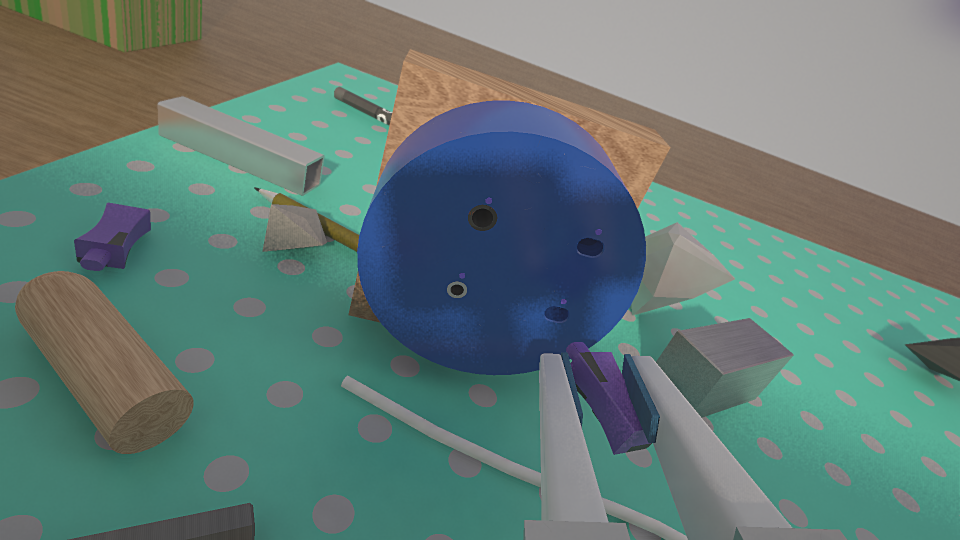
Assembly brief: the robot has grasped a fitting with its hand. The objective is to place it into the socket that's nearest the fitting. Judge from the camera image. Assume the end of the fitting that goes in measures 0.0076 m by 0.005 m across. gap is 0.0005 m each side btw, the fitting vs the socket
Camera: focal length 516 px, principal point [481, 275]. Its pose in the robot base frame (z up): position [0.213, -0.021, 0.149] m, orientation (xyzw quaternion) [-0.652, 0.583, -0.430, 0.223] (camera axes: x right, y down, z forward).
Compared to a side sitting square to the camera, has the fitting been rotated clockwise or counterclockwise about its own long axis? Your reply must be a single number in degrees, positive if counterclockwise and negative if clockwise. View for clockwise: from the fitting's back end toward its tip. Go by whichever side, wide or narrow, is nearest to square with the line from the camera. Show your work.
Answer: Across its tip, its midline runs from [570, 352] to [578, 341]
Square to the camera, that would run from [568, 351] to [581, 342]
So it's rolled about 34° counterclockwise
=> +34
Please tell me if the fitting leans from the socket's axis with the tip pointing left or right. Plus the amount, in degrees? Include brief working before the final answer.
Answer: Tip at [574, 346]
30 mm back along its center line: [629, 423]
If it were straight, that would be at [591, 419]
The difference has a component of 36.8 px right
At about 3.57 px/mm, that's 36.8 / 3.57 = 10.3 mm
Its back end leans asin(10.3 / 30) = 20° that way, so its tip points left
=> Left, 20°
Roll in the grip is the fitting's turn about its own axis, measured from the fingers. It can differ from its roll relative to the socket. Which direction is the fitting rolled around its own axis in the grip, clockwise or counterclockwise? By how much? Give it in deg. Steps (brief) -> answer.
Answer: Across its tip, its midline runs from [570, 352] to [578, 341]
Square in the fingers, that would run from [573, 351] to [575, 342]
So it's rolled about 29° clockwise
=> Clockwise, 29°
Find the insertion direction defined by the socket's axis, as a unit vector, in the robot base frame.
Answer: [1.00, -0.04, 0.00]
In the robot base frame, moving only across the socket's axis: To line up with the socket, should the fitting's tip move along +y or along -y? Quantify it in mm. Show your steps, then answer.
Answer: Move right ≈ -3.6 mm, along [-0.04, -0.85, 0.53]
Move to the far side ≈ -1.4 mm, along [-0.02, -0.53, -0.85]
y: -3.6 × -0.85 + -1.4 × -0.53 = 3.8 mm
=> +y, 3.8 mm
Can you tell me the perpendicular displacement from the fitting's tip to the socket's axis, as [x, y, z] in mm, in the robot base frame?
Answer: [0.2, 3.8, -0.7]
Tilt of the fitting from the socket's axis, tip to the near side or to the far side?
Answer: Near side
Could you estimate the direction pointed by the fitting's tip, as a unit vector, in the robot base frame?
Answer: [0.92, 0.40, 0.05]
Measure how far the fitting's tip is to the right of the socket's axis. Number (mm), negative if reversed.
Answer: +3.6
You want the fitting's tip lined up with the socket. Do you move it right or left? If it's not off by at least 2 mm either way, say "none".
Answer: Left
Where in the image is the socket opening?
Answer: [556, 314]
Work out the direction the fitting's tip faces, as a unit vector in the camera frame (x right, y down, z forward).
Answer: [-0.41, -0.65, 0.64]
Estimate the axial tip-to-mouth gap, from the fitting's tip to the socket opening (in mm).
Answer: 16.5 mm
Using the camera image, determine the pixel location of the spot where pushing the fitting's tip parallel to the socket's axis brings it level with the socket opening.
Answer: [567, 315]
